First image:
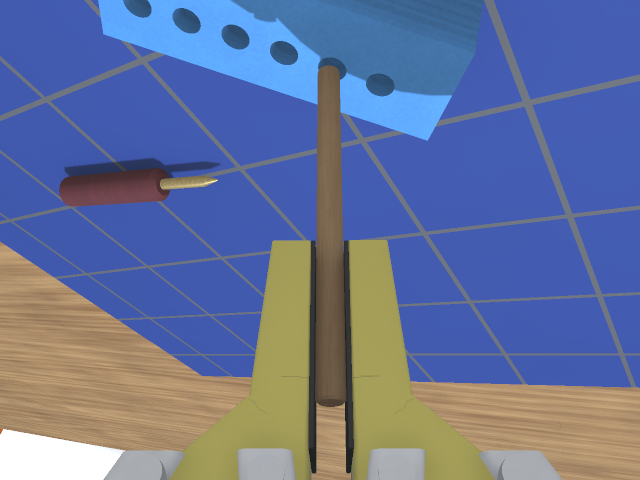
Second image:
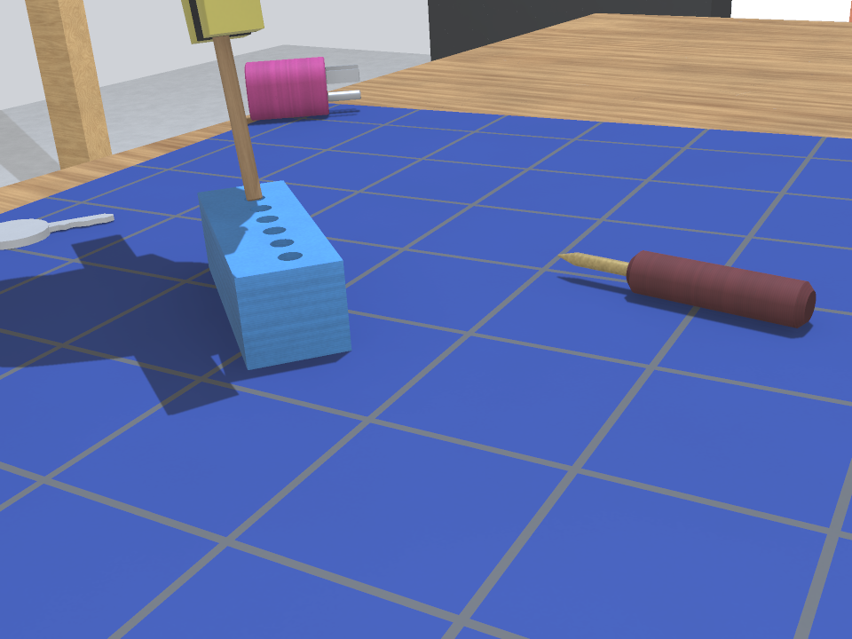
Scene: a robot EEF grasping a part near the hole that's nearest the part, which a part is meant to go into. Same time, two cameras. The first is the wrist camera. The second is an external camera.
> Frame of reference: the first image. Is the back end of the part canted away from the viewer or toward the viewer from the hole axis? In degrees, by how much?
Toward, 3.4 deg
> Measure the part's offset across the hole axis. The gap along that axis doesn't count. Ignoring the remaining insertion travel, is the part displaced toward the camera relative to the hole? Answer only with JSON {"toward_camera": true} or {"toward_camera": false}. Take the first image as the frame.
{"toward_camera": true}
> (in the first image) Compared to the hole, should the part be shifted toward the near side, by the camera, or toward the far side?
Toward the far side, 1.4 mm.
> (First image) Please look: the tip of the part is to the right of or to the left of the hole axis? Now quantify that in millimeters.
Left, 0.4 mm
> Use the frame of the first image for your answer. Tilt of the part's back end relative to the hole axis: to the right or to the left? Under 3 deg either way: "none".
Right
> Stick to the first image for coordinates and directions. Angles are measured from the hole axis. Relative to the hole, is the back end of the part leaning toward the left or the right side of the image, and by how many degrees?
Toward the right side, 13.3 degrees
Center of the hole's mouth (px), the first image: [332, 69]
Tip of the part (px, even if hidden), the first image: [328, 72]
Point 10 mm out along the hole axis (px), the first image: [321, 101]
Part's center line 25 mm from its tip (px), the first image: [329, 164]
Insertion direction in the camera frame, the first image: [0.24, -0.82, 0.53]
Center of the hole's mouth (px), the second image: [260, 208]
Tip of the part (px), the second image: [254, 199]
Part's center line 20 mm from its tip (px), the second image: [240, 130]
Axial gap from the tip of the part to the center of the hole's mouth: 2.9 mm
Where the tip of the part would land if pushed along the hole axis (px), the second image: [256, 209]
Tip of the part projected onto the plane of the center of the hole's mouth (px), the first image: [331, 63]
